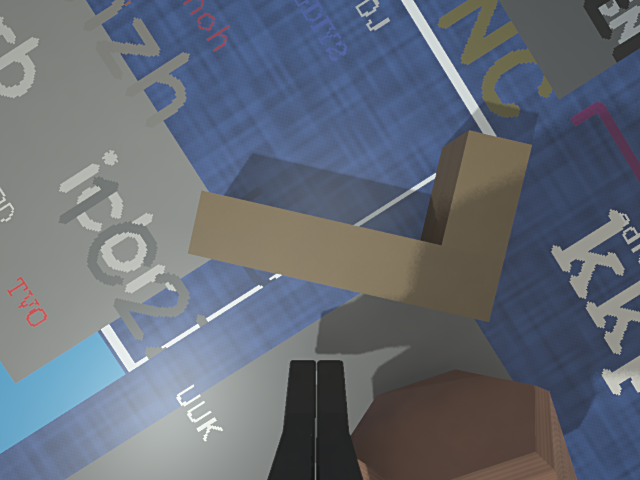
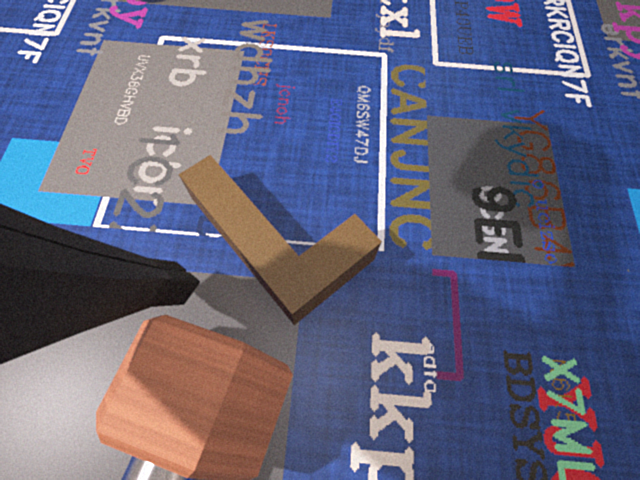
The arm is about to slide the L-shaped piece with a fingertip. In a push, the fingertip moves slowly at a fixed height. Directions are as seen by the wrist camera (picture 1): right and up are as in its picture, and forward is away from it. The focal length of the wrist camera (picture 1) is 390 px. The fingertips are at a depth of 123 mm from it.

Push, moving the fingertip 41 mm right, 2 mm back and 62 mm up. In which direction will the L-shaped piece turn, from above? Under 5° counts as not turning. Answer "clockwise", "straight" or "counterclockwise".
counterclockwise

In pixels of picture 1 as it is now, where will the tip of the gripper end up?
(447, 178)

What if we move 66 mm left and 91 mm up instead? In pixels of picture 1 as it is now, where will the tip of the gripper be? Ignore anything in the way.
(108, 89)

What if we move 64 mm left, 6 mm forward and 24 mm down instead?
(123, 440)
